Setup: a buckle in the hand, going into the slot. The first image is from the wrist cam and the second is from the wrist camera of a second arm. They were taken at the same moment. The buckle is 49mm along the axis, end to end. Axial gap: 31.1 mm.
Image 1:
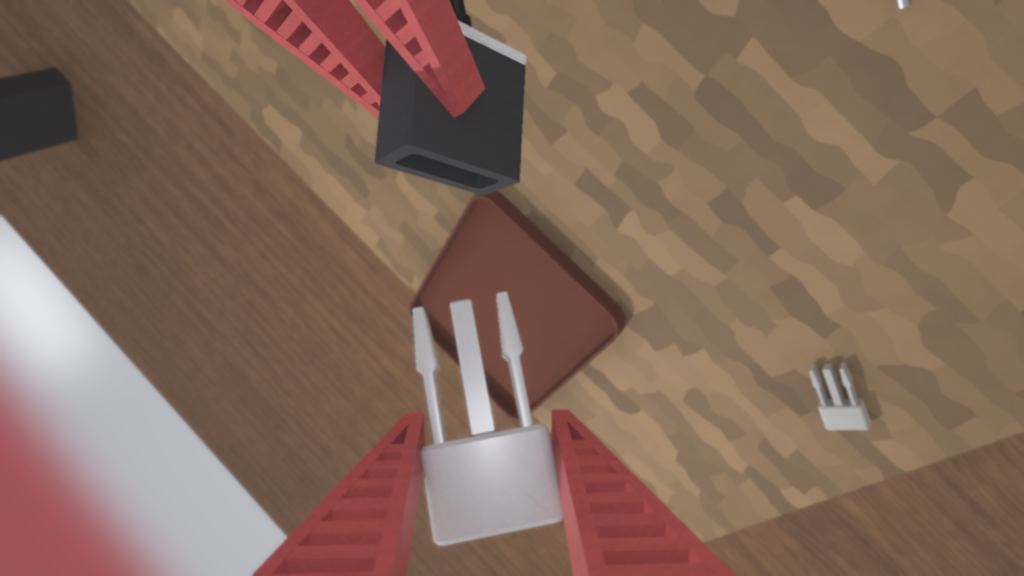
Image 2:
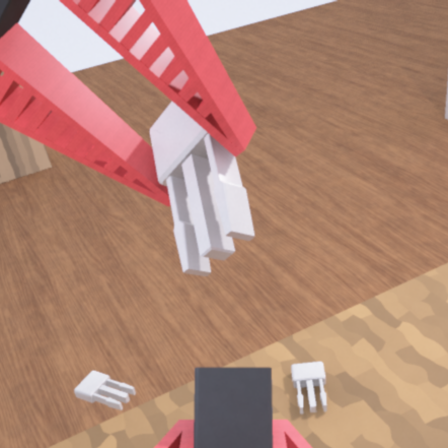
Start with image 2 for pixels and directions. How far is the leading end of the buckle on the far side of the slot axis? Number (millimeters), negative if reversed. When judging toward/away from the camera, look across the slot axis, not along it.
3
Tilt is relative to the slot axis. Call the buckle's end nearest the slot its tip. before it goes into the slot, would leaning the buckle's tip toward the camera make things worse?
yes
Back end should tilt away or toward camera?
toward
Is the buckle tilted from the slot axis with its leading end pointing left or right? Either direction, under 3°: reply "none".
Right
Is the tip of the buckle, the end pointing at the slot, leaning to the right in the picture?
Yes
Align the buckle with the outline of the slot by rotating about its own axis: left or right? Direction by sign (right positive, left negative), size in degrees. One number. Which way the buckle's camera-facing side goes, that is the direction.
-37.6
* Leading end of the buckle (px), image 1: [460, 303]
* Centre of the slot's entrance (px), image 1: [449, 172]
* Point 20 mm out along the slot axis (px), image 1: [443, 255]
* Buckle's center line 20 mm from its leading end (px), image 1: [476, 391]
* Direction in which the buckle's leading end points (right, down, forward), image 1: [-0.19, -0.96, 0.22]
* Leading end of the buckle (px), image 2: [218, 255]
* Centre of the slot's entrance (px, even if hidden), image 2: [233, 378]
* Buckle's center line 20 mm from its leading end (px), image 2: [203, 189]
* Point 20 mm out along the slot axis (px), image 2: [233, 294]
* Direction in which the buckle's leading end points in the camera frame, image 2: [0.20, 0.89, -0.42]
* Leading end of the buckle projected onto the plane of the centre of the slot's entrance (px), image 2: [217, 380]
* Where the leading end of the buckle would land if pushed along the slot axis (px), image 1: [469, 172]
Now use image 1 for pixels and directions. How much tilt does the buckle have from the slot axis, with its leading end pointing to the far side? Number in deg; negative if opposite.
4.9
